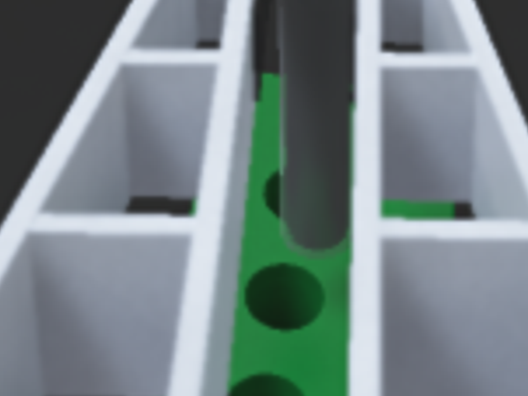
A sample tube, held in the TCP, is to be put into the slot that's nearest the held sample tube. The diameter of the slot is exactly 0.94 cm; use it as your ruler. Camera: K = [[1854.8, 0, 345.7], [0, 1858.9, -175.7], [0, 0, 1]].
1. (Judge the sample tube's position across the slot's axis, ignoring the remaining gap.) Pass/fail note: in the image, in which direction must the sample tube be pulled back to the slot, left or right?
Left

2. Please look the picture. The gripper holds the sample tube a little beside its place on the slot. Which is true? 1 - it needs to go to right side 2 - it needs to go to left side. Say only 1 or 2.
2

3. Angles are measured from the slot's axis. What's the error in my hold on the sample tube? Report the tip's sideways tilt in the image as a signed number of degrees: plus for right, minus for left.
5°

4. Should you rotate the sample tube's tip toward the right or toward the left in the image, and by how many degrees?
Toward the left, 5°

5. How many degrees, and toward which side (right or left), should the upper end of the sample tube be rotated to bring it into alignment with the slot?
5° to the right

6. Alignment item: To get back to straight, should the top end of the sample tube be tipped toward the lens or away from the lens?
The top end should be tipped 12° toward the lens.

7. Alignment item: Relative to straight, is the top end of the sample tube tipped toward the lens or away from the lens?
The top end is tipped 12° away from the lens.

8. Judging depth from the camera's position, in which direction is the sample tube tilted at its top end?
Away from the camera's position
